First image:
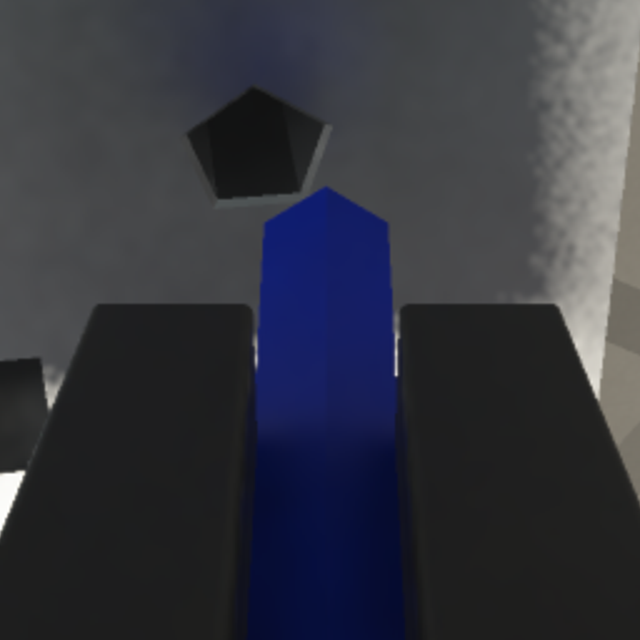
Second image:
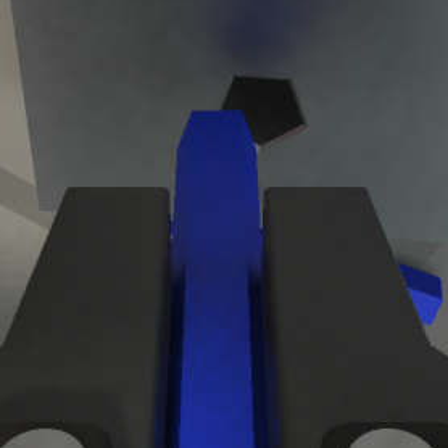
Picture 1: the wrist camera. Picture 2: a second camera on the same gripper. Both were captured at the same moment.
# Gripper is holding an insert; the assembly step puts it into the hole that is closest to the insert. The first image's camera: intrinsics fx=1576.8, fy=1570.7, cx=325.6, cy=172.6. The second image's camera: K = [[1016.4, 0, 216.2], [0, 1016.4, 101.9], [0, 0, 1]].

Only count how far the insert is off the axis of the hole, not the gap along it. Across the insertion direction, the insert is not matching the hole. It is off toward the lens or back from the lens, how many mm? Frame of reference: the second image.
Toward the lens, 1.1 mm.

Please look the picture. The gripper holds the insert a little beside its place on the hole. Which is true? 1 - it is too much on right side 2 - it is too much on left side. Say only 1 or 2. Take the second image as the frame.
2

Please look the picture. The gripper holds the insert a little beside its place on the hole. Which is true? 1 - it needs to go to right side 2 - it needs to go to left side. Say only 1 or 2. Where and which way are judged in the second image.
1

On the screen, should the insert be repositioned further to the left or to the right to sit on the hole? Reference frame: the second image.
It should be repositioned further to the right.

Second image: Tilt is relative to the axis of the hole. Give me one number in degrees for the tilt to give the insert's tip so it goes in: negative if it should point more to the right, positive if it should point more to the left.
-7°

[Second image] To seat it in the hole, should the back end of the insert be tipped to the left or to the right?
left
